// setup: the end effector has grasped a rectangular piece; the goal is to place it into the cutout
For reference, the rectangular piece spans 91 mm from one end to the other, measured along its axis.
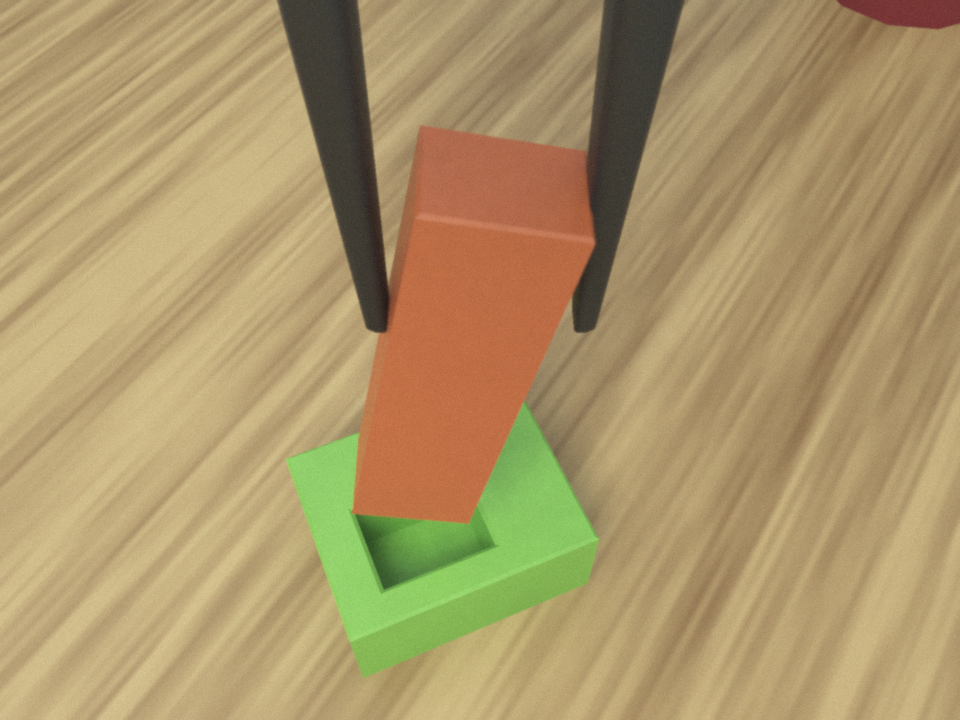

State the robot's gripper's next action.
Swing the rectangular piece's top 12 deg left, pivoting on its bottom. Turn it 23 deg counterclockwise, as seen from its top. Shift the rectangular piece 1 mm right and 1 mm closer to the camera. Then guide it straight in.
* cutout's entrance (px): (423, 526)
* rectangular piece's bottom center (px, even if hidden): (412, 481)
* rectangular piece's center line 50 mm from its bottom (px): (453, 349)
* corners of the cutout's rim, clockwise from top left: (353, 510), (460, 469), (495, 543), (383, 588)
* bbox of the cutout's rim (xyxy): [353, 469, 495, 588]
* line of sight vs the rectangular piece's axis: 28 deg
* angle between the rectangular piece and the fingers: 12 deg
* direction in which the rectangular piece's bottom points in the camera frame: [-0.20, 0.56, 0.80]
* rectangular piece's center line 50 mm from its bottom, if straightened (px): (394, 349)
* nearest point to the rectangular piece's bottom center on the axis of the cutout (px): (418, 485)
